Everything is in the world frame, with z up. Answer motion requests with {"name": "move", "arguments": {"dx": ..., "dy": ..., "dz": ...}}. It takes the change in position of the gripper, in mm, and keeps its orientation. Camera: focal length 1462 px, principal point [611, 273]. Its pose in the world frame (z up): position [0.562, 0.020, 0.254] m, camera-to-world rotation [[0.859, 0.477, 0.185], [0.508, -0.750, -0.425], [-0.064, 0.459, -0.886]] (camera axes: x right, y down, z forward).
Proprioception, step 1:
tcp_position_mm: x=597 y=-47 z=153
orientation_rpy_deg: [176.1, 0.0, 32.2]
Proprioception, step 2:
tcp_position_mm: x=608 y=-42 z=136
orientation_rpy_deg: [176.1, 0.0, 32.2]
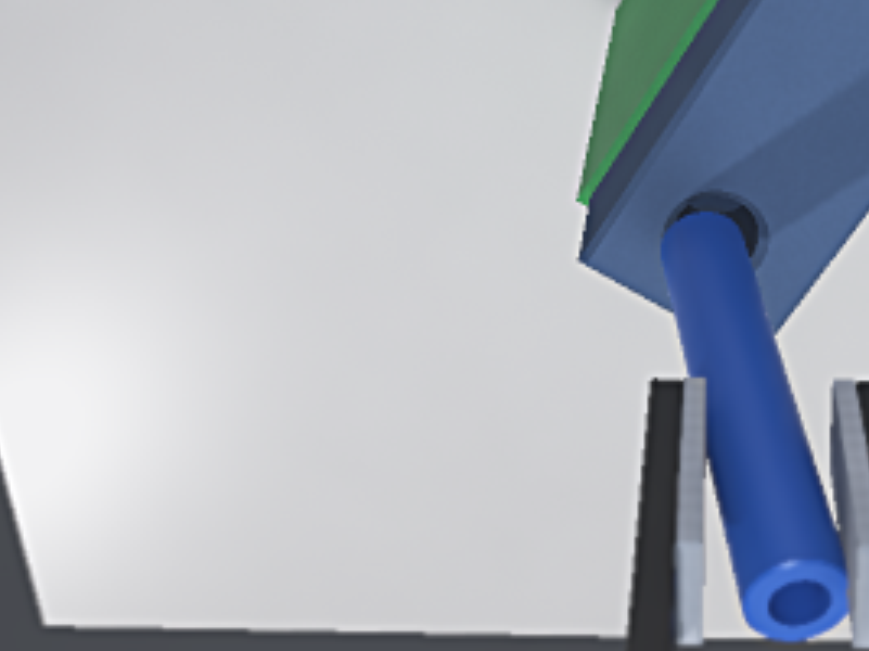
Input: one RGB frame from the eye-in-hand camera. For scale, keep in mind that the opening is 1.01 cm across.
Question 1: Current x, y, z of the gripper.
x=608 y=-42 z=136

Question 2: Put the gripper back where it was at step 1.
{"name": "move", "arguments": {"dx": -11, "dy": -5, "dz": 17}}

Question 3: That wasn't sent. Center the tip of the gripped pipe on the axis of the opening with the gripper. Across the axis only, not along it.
{"name": "move", "arguments": {"dx": 1, "dy": 1, "dz": 0}}

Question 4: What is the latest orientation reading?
[176.1, 0.0, 32.2]
